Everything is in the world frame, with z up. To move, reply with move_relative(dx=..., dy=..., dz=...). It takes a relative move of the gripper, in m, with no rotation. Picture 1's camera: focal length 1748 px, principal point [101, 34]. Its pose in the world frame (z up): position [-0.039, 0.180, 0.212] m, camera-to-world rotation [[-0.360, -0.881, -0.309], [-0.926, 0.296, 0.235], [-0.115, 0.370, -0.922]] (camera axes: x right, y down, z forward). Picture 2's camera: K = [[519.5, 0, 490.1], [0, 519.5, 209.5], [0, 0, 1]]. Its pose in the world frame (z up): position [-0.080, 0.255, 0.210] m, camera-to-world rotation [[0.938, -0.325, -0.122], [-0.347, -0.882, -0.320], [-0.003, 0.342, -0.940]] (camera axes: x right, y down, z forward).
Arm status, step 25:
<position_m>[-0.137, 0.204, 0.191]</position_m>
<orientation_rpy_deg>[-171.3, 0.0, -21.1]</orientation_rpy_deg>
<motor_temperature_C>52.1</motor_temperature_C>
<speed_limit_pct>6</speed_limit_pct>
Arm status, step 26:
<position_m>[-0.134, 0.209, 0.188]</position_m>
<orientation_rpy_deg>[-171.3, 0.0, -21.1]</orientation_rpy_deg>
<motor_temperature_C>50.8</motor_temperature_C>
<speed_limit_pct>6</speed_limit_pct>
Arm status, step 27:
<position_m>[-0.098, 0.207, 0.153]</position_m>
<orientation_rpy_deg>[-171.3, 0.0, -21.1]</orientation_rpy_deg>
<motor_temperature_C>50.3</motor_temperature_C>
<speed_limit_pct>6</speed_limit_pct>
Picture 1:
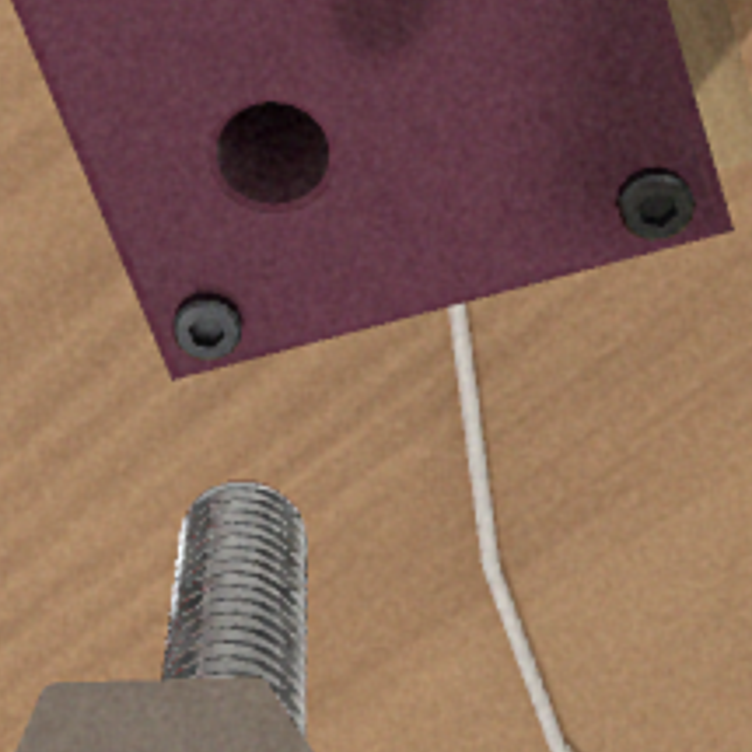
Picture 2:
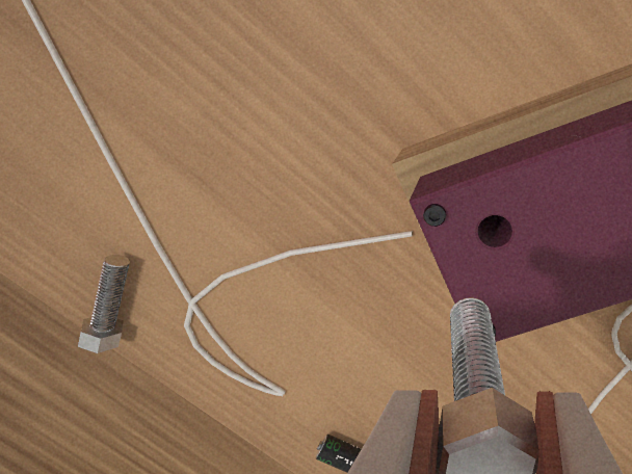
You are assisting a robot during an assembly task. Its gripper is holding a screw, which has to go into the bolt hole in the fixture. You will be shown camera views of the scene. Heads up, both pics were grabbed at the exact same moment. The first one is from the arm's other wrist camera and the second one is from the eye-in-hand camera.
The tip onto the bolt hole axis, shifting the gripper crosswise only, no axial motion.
move_relative(dx=0.005, dy=-0.002, dz=0.000)

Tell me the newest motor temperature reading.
50.3 C
